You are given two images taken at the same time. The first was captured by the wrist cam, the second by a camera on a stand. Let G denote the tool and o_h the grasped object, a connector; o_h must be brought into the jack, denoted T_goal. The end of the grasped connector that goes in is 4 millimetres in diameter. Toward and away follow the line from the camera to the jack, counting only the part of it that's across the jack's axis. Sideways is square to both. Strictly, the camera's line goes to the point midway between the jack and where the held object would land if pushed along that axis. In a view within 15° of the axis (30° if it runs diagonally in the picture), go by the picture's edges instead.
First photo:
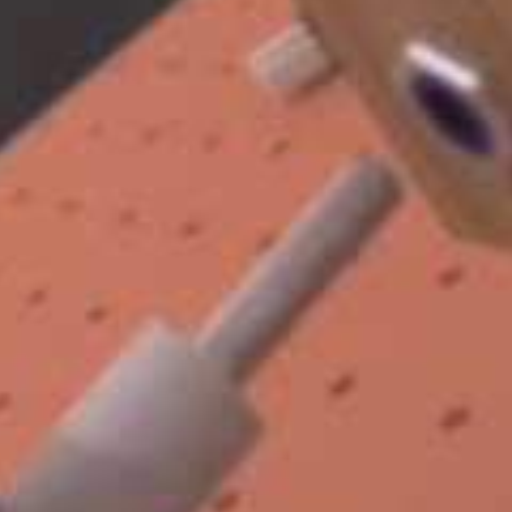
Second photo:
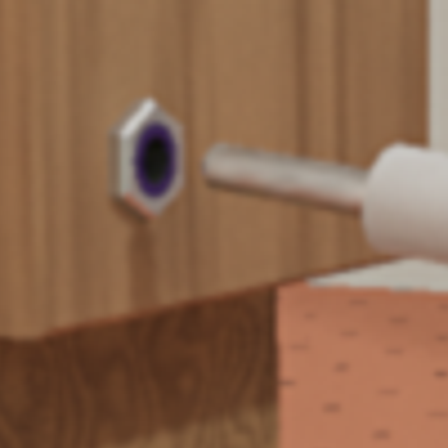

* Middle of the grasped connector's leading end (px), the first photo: (383, 172)
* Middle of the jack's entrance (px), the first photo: (451, 114)
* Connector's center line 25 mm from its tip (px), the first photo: (130, 464)
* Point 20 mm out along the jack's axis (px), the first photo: (236, 307)
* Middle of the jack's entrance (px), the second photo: (155, 160)
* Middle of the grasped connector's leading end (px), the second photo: (211, 165)
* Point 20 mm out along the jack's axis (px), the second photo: (353, 169)
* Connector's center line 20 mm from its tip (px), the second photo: (412, 203)
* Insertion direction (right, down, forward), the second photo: [-0.88, -0.06, 0.47]
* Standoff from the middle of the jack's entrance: 6.1 mm
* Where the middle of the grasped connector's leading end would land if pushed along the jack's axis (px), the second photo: (151, 162)
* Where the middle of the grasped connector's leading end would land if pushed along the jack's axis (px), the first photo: (446, 115)
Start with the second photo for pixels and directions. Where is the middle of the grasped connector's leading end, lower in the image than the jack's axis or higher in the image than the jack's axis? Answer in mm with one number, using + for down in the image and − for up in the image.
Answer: 0.2
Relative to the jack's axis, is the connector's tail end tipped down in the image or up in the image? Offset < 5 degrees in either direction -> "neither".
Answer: Down
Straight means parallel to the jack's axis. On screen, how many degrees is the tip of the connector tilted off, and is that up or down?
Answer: 7°, up
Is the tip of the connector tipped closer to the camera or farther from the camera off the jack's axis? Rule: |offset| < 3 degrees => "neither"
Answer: neither
